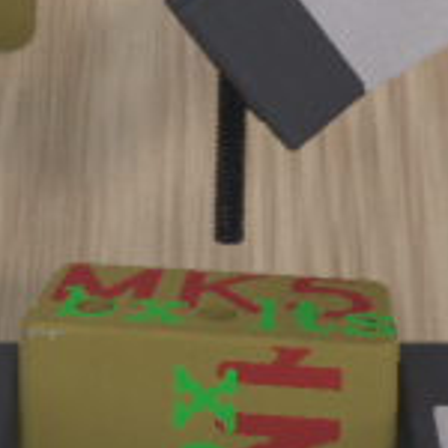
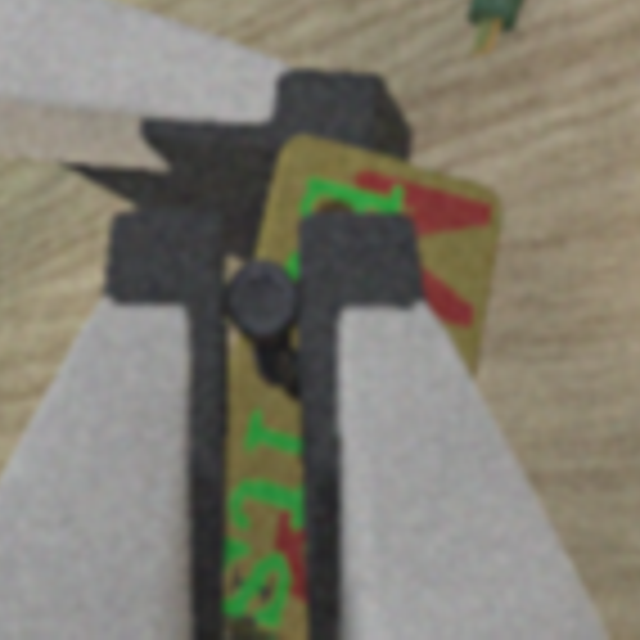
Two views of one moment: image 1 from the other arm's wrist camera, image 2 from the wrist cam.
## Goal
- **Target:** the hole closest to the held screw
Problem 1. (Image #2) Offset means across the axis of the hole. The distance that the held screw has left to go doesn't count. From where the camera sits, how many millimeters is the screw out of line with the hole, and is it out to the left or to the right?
2.8 mm, to the left

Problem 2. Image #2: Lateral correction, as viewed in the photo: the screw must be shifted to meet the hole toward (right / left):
Right

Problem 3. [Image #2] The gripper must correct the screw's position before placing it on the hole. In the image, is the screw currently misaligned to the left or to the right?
To the left

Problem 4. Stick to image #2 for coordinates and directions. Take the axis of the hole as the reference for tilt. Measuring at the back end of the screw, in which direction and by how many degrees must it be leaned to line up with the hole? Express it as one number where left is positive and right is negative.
-2°

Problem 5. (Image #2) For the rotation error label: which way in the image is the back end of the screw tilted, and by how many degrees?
Left, 2°

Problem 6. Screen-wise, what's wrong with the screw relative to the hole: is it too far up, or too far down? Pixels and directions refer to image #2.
It's too far down on the screen.

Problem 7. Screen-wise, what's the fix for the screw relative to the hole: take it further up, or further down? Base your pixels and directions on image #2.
Take it further up on the screen.
